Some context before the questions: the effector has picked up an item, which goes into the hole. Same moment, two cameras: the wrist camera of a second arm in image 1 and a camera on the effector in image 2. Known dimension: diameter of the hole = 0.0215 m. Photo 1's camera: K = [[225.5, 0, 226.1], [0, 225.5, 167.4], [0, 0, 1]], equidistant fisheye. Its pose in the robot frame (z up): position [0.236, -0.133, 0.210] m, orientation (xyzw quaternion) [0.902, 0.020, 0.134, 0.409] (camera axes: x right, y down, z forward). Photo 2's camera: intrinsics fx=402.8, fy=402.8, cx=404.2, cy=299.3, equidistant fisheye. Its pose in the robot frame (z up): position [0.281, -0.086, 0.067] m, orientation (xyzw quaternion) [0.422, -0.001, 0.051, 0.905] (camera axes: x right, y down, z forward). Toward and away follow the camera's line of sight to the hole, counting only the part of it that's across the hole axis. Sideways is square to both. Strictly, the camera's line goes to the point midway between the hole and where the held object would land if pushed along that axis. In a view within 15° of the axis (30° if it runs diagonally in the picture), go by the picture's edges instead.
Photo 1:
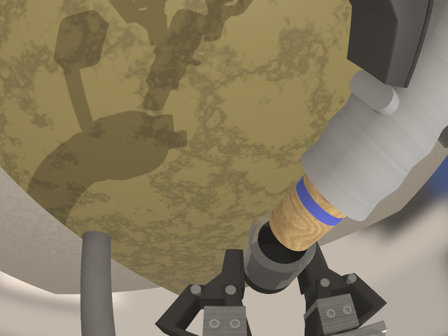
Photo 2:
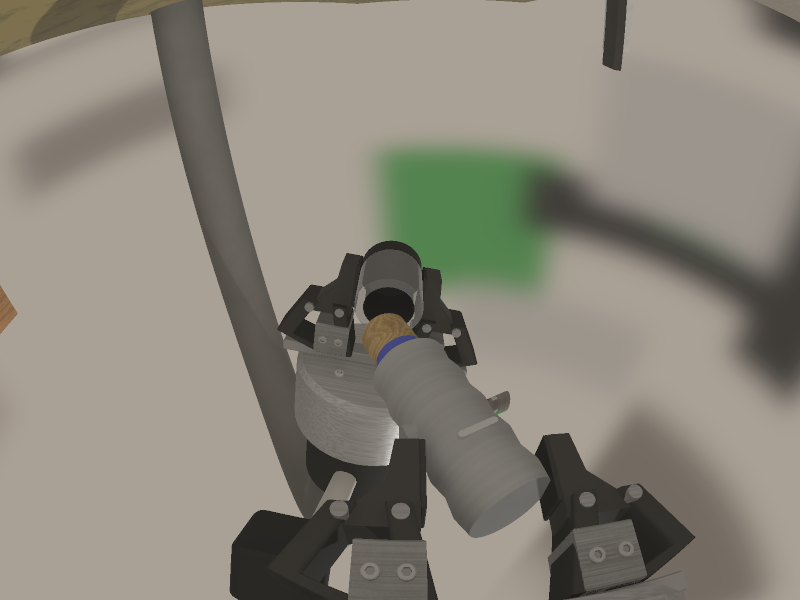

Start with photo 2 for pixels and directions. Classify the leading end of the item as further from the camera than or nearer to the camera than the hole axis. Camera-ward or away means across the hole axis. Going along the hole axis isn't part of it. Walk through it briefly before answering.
Photo 2: tip at (383, 332), hole at (388, 308)
Photo 1: tip at (289, 229), hole at (283, 239)
Let g be the gap along the axis, d the offset away from photo 2's camera, and s the offset to the right in photo 2
s ≈ -1.5 mm
In photo 2 it looks 9.8 mm out along the axis: 0.6 g + 0.8 d + 0.01 s = 9.8
In photo 1 it looks 4.4 mm out along the axis: 0.52 g - 0.68 d + 0.52 s = 4.4
Solving: g = 13.1 mm, d = 2.4 mm
Answer: Further

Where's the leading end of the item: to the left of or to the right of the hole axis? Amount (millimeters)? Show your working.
Tip at (383, 332), hole at (388, 308)
Gap along the axis ≈ 13.1 mm
Pushed straight in, it lands at (384, 313)
Its miss has a component of 3.4 px to the left
Scale that way ≈ 2.32 px/mm
Offset = 3.4 / 2.32 = 1.5 mm
Answer: 1.5 mm left

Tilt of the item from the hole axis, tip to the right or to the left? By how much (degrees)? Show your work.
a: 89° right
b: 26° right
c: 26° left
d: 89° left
Tip at (383, 332)
50 mm back along its center line: (444, 418)
If it were straight, that would be at (375, 432)
The difference has a component of 68.2 px to the right
At about 3.12 px/mm, that's 68.2 / 3.12 = 21.9 mm
Its tail end leans asin(21.9 / 50) = 26° that way, so its tip points to the left
Answer: c

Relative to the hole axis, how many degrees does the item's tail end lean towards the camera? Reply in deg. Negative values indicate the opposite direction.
4
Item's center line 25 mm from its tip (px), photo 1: (336, 184)
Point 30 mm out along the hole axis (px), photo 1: (304, 195)
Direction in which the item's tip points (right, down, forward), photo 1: [-0.46, 0.71, 0.54]
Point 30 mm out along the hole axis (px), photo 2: (385, 356)
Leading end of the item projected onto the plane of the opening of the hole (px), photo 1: (281, 245)

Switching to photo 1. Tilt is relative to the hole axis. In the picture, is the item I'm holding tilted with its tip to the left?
Yes

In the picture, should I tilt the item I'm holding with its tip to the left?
No
